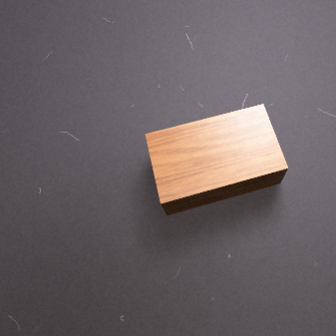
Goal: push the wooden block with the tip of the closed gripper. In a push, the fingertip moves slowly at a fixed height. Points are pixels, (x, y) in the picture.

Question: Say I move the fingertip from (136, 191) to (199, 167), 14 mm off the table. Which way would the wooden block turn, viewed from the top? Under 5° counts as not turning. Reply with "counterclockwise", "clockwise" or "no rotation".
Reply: no rotation
